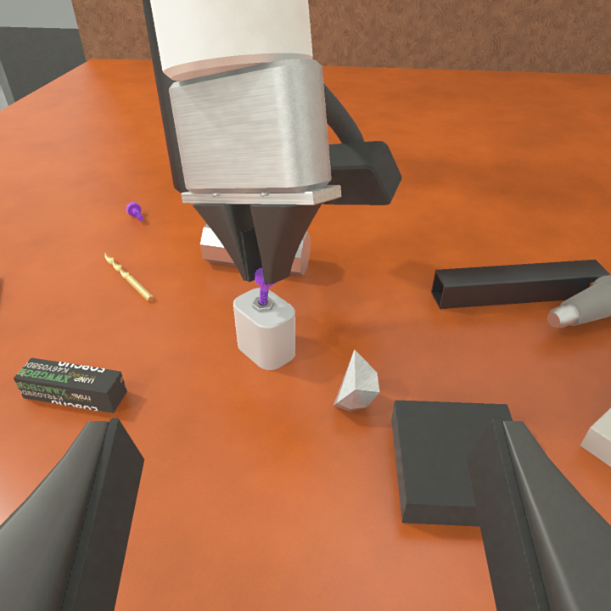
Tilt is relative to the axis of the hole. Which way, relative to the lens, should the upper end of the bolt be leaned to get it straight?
Away from the lens
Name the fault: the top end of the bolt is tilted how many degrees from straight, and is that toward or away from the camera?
7 degrees toward the camera
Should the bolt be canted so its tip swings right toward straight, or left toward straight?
Right
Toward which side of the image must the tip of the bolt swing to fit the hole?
Right
